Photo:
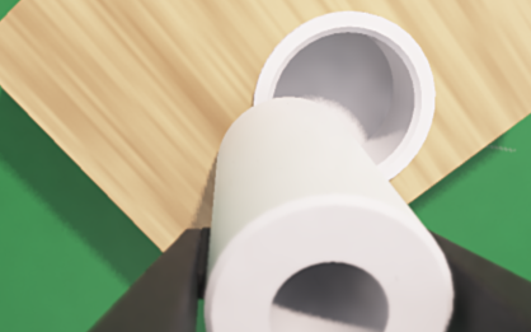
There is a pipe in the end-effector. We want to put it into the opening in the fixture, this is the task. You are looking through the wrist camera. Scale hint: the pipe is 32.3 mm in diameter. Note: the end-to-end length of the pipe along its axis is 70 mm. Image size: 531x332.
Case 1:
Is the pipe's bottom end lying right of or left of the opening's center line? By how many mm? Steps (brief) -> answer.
Leading end at (286, 168), opening at (343, 108)
Gap along the axis ≈ 5.0 mm
Pushed straight in, it lands at (284, 162)
Its miss has a component of 56.6 px left
Scale that way ≈ 4.26 px/mm
Offset = 56.6 / 4.26 = 13.3 mm
So: 13.3 mm left
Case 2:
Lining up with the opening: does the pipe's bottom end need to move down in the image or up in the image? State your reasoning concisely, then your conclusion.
Leading end at (286, 168), opening at (343, 108)
Gap along the axis ≈ 5.0 mm
Pushed straight in, it lands at (284, 162)
Its miss has a component of 53.6 px down in the image
Scale that way ≈ 4.24 px/mm
Offset = 53.6 / 4.24 = 12.6 mm
So: up
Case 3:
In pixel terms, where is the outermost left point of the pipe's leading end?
(216, 168)
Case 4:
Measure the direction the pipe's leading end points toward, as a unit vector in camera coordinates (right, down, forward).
[0.00, -0.40, 0.92]
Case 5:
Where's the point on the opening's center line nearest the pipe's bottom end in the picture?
(347, 112)
